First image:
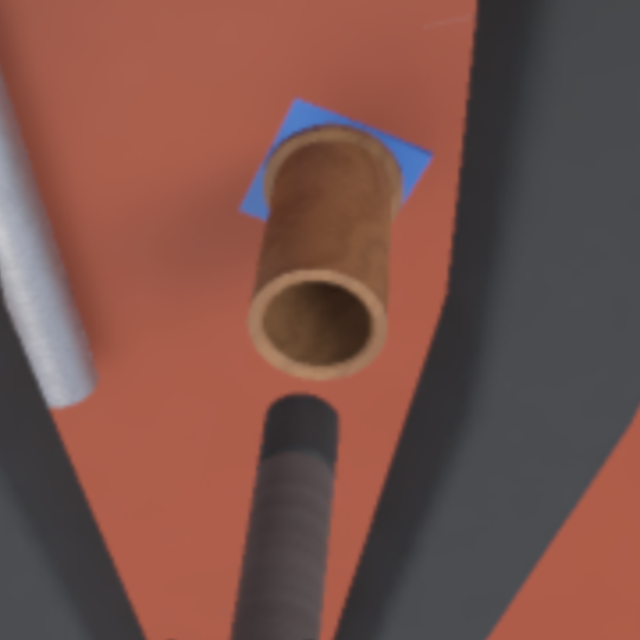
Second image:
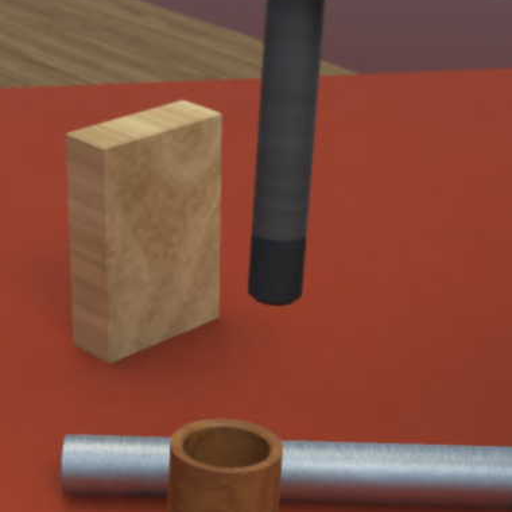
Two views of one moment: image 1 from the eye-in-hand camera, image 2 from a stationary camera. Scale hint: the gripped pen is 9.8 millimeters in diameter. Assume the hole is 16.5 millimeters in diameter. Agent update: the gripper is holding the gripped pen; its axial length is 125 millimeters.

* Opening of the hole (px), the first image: (317,326)
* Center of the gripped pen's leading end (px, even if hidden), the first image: (303,417)
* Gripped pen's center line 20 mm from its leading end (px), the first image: (289,523)
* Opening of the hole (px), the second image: (226,444)
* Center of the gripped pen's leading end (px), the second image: (274,297)
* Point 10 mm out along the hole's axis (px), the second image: (229,396)
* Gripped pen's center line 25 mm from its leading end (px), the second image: (284,163)
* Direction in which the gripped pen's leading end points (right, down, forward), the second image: [-0.05, 0.94, 0.34]
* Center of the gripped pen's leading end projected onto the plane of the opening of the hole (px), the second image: (263,449)
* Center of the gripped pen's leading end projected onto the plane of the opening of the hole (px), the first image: (317,289)
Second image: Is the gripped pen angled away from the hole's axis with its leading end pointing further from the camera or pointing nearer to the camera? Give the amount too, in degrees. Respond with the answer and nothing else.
0.5° nearer
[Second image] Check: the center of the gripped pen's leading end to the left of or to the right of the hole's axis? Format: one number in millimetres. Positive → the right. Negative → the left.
7
